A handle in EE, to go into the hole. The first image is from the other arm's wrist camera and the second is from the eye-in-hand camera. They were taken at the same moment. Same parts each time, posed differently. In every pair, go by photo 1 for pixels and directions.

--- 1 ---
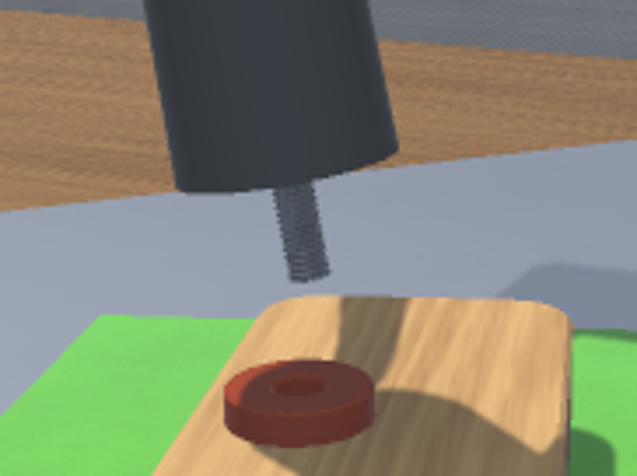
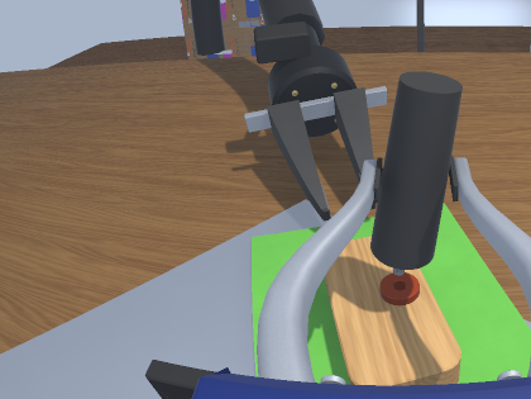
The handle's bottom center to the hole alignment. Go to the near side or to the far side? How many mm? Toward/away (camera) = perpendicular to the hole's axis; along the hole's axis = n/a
4.0 mm to the near side

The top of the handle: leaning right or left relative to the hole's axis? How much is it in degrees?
9° left

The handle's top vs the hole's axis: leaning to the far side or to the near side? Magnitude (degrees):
4° to the far side

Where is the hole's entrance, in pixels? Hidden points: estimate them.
(299, 384)

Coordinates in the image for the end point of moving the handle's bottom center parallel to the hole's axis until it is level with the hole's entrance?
(313, 373)

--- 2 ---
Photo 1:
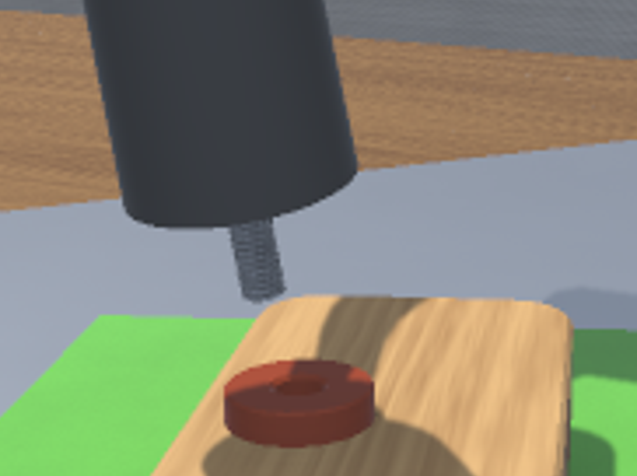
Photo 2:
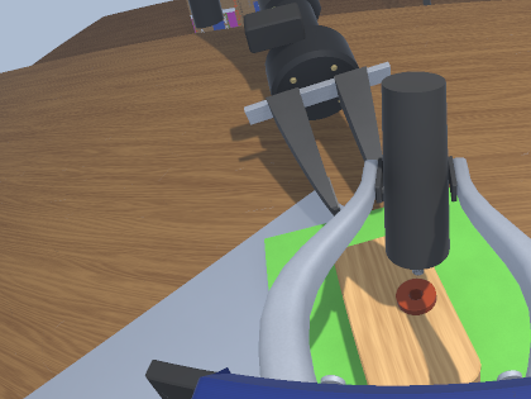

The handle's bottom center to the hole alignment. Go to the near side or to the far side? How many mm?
1.9 mm to the far side

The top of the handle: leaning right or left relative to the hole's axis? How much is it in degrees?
8° left

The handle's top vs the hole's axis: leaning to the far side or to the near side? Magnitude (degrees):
5° to the near side

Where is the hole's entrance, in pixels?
(299, 384)

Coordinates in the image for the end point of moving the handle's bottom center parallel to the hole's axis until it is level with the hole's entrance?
(268, 391)

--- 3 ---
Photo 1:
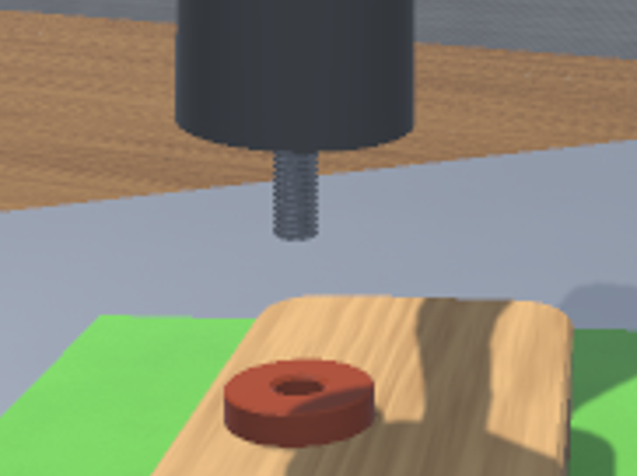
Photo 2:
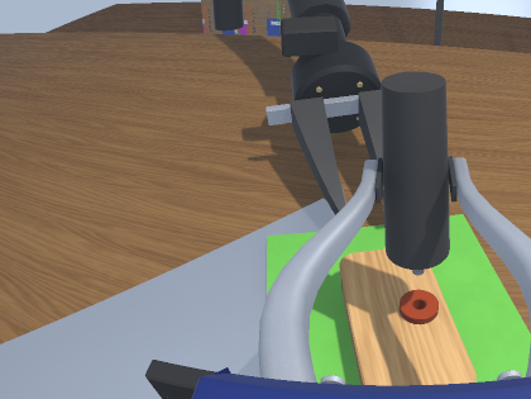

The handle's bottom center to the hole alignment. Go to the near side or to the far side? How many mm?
3.0 mm to the far side

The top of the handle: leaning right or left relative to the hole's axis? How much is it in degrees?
2° right

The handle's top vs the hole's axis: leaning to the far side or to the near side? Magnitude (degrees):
4° to the near side

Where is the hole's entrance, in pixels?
(299, 384)

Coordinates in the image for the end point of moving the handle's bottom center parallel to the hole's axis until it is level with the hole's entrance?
(301, 392)

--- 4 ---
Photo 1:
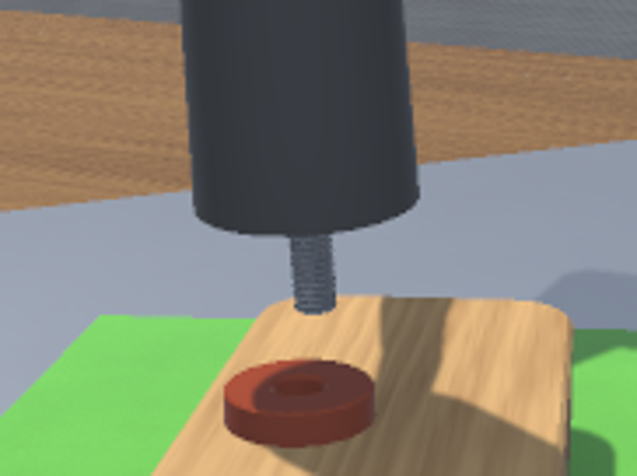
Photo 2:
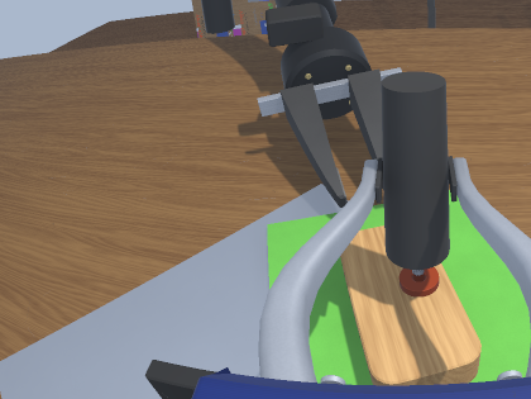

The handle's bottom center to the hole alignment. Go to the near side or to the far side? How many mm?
4.6 mm to the near side

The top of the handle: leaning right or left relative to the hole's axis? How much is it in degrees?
2° left

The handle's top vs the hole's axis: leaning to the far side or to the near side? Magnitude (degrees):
3° to the near side

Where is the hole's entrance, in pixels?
(299, 384)

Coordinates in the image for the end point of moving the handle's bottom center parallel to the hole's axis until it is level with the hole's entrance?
(317, 371)
